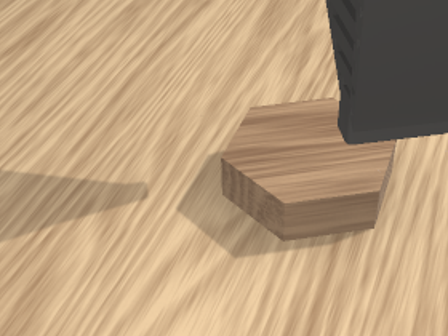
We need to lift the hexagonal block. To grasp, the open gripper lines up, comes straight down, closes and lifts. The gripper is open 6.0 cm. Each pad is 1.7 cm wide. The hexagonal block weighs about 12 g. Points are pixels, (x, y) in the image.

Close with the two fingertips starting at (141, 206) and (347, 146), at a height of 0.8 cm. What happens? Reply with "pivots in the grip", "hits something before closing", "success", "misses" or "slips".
hits something before closing
